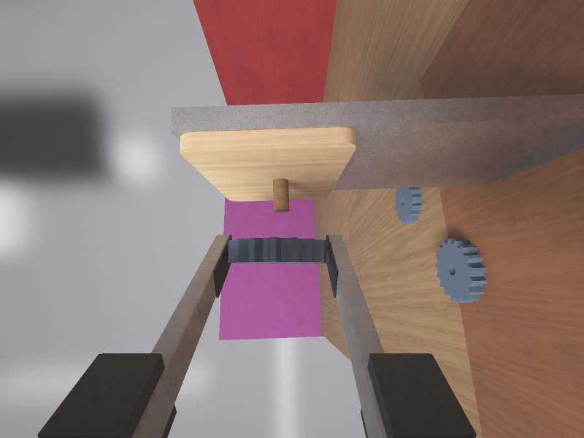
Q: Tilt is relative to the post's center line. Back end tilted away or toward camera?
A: toward
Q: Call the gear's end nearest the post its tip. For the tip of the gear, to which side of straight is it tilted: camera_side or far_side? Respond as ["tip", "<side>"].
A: ["tip", "far_side"]
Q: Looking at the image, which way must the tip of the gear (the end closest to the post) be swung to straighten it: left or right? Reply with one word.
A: left
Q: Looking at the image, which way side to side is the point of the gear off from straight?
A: Right
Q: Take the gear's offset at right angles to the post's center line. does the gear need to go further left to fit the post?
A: no
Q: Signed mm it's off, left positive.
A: 2 mm
